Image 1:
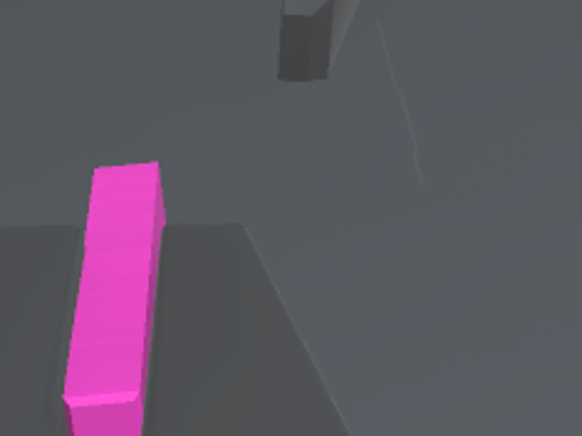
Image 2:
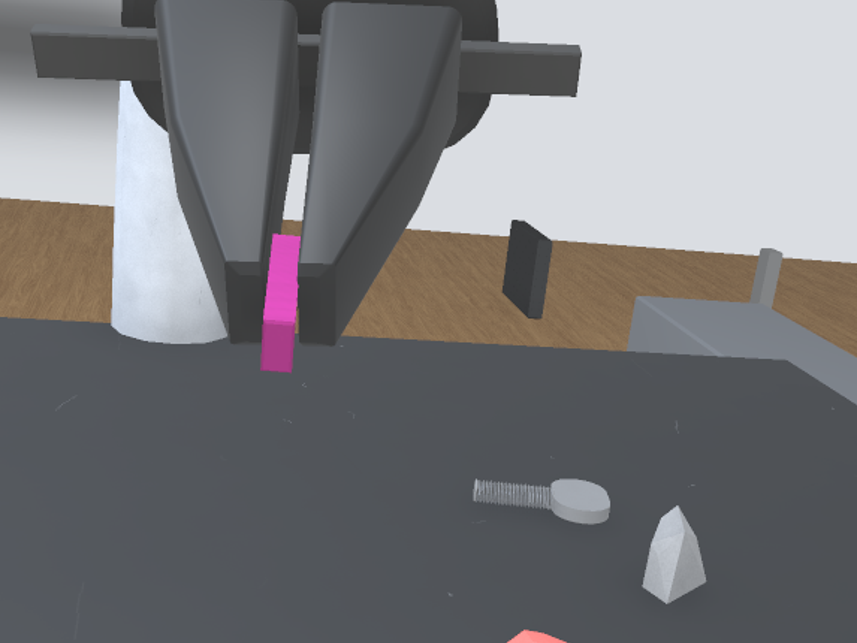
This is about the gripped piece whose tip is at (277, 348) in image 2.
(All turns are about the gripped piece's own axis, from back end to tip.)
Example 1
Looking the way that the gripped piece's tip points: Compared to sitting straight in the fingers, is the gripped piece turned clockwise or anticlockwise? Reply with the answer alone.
Anticlockwise
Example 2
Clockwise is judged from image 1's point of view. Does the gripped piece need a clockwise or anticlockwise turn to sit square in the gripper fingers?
Clockwise
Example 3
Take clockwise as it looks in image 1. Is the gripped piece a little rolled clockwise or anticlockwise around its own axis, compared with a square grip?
Anticlockwise
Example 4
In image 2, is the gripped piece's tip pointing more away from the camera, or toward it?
Toward
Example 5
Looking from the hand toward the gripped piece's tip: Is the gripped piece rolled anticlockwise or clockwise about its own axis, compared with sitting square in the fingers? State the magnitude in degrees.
4.8° anticlockwise
